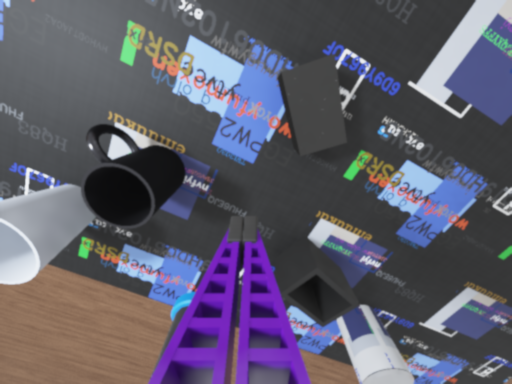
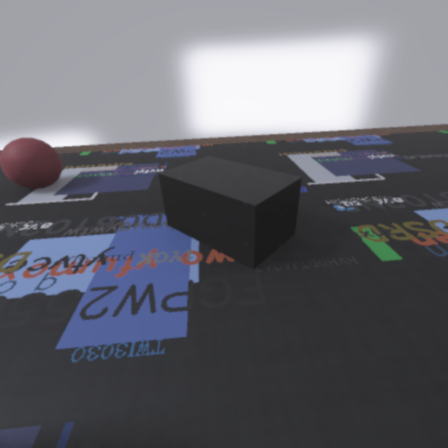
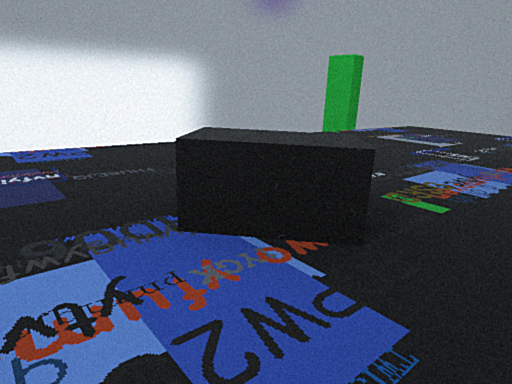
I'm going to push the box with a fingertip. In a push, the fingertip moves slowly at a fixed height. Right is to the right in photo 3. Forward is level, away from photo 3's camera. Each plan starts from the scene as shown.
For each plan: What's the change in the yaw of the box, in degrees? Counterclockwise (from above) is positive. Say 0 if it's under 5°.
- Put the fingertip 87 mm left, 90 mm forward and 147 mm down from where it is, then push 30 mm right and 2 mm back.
0
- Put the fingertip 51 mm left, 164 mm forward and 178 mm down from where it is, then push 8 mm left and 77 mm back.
40
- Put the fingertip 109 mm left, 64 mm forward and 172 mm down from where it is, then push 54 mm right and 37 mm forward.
-18
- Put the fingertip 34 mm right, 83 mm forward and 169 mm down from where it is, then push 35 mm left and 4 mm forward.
0
